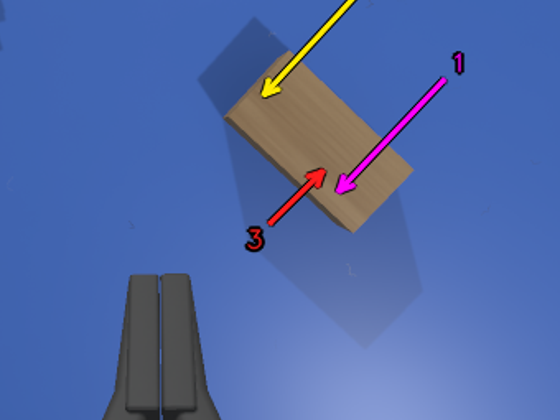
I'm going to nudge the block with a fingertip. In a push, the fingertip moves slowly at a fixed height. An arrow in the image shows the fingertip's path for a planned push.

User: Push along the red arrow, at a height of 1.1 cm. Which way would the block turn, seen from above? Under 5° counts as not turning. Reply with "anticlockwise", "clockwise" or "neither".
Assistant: anticlockwise
